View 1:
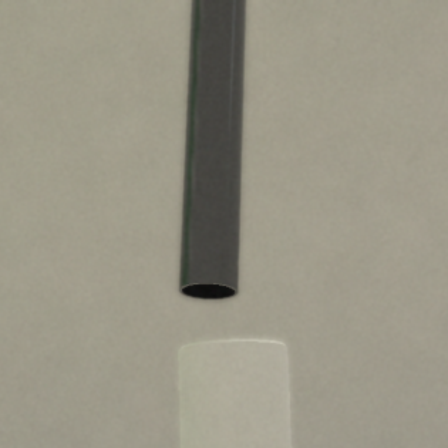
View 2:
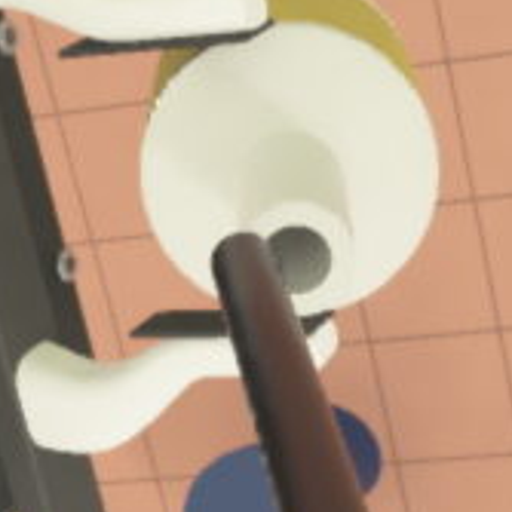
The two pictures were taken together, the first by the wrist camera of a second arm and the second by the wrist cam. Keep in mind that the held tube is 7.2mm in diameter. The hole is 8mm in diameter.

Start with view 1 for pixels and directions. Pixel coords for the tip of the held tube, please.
x=208, y=291
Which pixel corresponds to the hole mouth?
x=232, y=346
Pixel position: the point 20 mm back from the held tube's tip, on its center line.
x=214, y=135
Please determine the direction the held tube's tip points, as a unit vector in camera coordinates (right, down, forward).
[-0.04, 0.97, -0.24]
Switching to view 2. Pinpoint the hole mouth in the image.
x=296, y=259
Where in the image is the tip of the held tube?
x=243, y=262
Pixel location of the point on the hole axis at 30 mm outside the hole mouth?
x=302, y=352
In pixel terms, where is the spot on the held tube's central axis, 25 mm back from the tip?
x=270, y=349
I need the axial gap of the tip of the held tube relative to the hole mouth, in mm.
6
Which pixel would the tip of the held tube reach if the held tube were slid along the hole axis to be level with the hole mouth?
x=243, y=246
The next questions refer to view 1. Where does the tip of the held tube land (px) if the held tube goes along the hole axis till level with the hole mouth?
x=209, y=340
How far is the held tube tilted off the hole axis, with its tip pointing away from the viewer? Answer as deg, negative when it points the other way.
-5.7
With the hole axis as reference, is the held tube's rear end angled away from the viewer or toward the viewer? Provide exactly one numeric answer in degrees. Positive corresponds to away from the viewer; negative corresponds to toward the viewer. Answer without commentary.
5.7
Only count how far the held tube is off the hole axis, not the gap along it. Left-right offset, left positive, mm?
3 mm
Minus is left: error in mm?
-3 mm
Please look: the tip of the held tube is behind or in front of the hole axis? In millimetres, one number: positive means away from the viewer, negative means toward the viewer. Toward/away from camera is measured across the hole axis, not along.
-5
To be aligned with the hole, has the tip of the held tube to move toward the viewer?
no
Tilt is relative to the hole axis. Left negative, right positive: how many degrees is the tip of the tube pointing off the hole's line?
-3.5°
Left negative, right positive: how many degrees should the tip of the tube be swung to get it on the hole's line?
3.5°
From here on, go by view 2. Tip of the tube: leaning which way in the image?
Left
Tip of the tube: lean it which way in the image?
Right
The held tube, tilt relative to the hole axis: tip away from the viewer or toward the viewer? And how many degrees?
2.4 degrees toward
